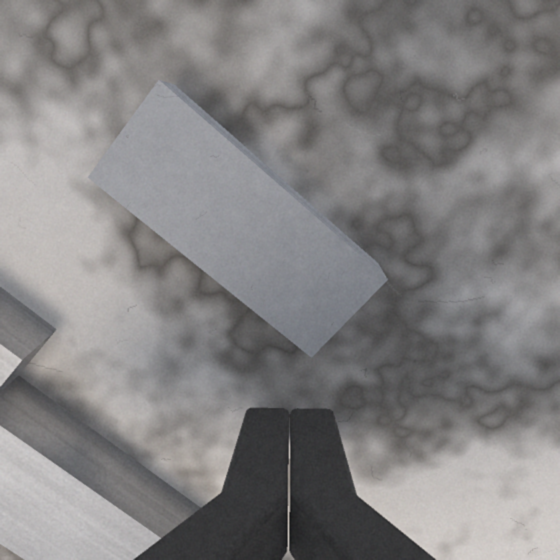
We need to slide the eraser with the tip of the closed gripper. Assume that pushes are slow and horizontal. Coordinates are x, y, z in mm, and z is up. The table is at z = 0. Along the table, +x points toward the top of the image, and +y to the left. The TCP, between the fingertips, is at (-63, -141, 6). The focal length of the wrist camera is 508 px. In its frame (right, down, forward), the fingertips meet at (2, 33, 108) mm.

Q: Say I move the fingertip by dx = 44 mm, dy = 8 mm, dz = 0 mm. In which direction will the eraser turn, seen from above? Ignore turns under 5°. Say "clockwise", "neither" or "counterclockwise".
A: counterclockwise
